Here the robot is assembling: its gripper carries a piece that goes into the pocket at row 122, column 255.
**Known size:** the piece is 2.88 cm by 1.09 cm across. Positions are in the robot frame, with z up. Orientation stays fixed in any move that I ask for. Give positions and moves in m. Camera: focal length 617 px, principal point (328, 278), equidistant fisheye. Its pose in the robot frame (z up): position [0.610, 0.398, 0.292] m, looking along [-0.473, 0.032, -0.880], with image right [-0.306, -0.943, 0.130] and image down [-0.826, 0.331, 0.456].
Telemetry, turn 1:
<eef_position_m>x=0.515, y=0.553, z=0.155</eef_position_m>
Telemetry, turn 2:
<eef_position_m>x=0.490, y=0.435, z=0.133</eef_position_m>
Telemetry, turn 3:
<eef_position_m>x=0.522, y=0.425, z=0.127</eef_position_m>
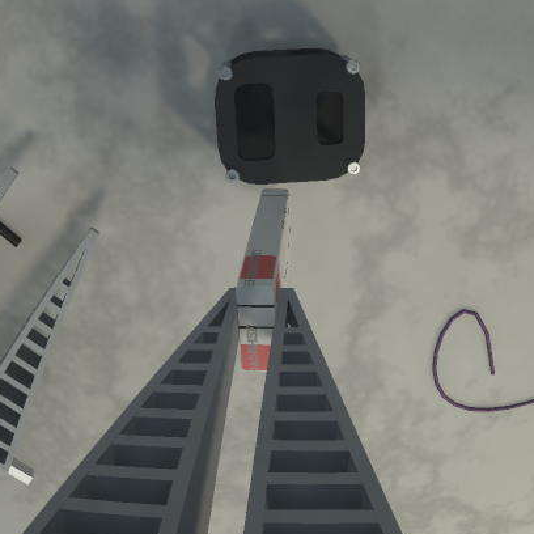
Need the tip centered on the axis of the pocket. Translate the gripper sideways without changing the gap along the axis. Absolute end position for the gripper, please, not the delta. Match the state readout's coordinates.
x=0.556, y=0.421, z=0.127
